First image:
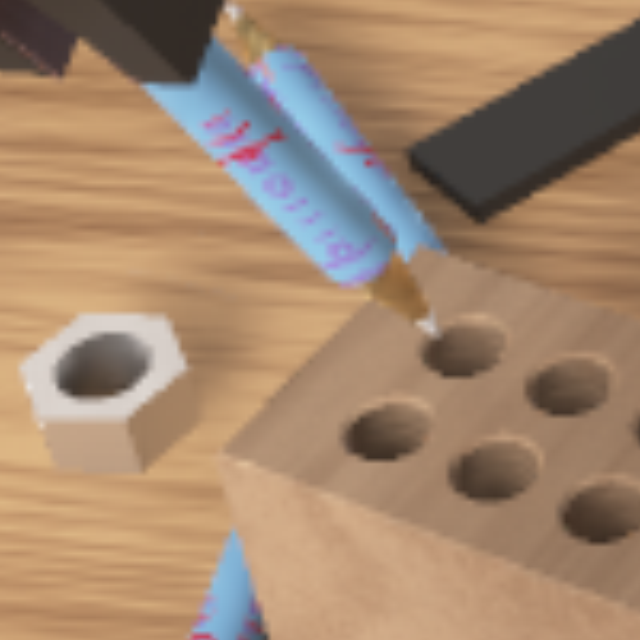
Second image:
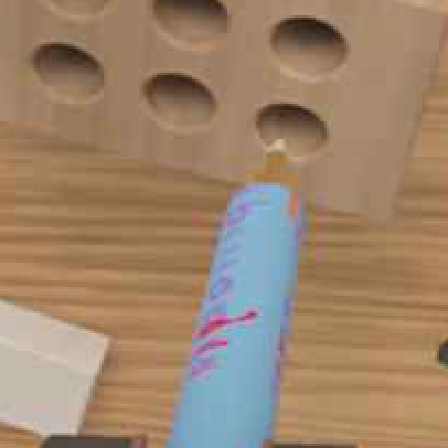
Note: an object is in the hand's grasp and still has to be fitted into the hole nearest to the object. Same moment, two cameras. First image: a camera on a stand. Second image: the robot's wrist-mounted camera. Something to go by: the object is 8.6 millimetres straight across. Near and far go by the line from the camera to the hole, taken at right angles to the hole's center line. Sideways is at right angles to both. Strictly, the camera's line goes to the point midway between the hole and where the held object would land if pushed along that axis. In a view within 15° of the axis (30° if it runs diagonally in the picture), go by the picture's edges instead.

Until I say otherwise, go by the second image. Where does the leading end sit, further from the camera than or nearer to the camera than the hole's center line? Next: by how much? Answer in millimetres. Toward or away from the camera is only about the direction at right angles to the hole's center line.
nearer, 4.2 mm
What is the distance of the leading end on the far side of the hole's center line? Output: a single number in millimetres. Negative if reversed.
-4.2
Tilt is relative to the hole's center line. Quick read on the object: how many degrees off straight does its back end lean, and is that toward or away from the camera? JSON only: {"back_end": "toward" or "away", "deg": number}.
{"back_end": "toward", "deg": 21}
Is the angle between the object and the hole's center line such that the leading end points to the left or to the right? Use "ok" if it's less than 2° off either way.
left
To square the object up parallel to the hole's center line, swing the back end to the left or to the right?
left
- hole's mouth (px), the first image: (465, 345)
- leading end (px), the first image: (438, 333)
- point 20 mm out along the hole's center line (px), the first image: (436, 219)
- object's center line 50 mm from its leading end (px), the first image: (223, 107)
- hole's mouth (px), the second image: (290, 133)
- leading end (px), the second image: (280, 141)
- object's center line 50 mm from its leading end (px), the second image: (233, 382)
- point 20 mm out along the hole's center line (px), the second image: (251, 250)
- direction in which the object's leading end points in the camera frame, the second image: [-0.01, -0.35, 0.94]
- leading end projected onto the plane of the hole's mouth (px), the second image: (291, 109)
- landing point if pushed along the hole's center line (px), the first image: (447, 370)
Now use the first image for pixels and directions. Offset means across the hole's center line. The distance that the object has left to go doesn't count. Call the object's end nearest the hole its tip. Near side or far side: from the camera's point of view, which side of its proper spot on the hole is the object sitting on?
Near side
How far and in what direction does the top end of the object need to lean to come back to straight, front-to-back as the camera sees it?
12° away from the camera
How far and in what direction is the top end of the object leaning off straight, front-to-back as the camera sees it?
12° toward the camera
